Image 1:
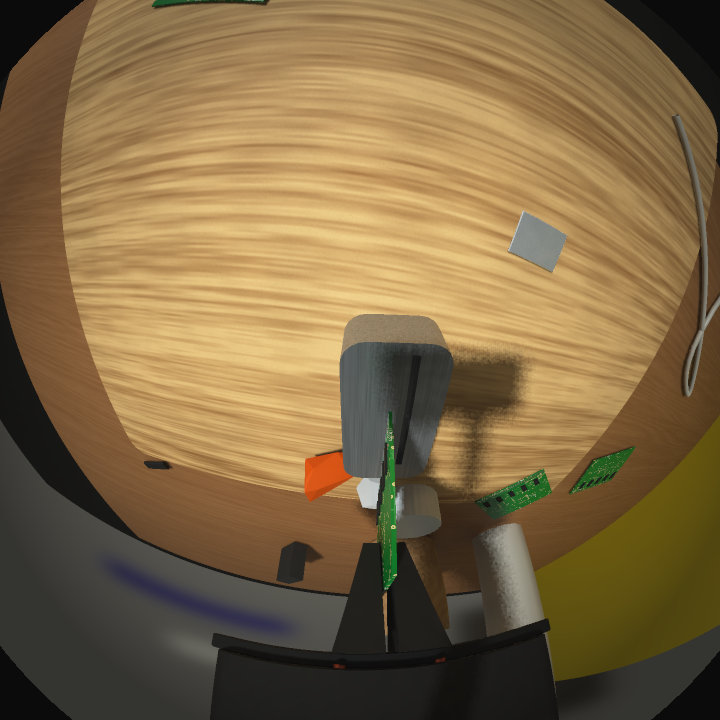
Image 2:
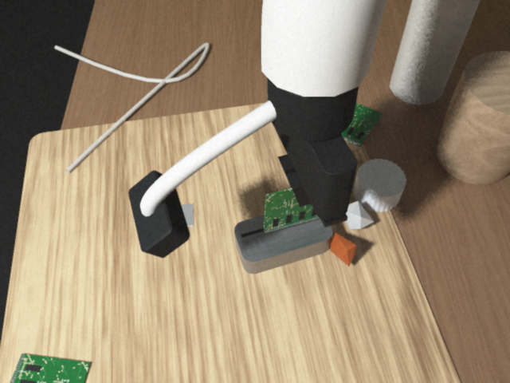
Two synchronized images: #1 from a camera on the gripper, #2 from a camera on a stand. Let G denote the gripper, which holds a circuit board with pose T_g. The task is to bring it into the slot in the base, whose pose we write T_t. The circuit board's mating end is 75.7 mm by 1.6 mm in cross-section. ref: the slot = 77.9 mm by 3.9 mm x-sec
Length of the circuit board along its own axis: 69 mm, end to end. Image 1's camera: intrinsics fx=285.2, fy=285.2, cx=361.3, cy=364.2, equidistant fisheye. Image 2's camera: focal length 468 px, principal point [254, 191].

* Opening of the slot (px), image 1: [406, 420]
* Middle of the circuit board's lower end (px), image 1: [383, 461]
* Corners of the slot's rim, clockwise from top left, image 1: [412, 355], [421, 355], [401, 464], [395, 464]
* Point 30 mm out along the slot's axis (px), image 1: [413, 468]
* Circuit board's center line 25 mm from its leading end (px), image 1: [384, 503]
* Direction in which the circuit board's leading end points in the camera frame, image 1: [0.04, -0.59, 0.81]
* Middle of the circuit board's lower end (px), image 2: [298, 223]
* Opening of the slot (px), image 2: [276, 225]
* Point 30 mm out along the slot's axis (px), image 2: [277, 210]
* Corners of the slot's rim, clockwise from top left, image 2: [240, 234], [309, 214], [311, 217], [241, 237]
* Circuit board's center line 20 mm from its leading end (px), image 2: [299, 213]
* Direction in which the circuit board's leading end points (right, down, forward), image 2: [-0.02, 0.57, 0.82]
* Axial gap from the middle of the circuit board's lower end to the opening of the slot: 11.5 mm
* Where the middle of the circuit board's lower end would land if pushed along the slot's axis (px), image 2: [297, 229]
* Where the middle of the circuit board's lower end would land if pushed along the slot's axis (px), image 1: [383, 444]

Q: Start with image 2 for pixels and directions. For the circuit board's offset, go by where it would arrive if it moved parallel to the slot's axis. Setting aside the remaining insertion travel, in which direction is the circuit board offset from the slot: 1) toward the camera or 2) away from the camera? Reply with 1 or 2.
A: 1

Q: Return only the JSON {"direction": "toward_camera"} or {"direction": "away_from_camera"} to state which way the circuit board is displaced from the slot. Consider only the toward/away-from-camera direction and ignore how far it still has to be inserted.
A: {"direction": "toward_camera"}

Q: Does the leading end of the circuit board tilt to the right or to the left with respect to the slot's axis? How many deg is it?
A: Left, 2°

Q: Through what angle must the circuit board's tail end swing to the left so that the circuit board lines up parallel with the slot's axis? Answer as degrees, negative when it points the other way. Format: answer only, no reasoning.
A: 2

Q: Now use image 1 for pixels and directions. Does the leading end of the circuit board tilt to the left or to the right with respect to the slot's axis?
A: Right

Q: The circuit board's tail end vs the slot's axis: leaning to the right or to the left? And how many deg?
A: Left, 2°
